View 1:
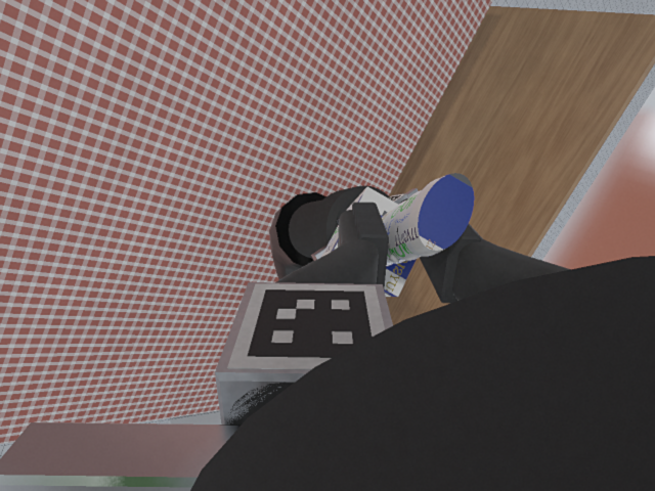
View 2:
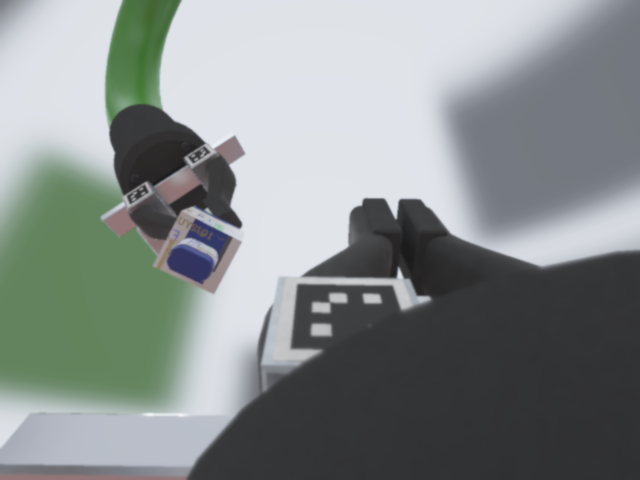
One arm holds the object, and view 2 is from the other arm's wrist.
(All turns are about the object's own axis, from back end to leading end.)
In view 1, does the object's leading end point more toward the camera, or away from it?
away
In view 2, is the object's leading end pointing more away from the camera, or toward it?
toward
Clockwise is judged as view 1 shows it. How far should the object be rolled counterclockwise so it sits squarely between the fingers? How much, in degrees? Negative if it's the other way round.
27
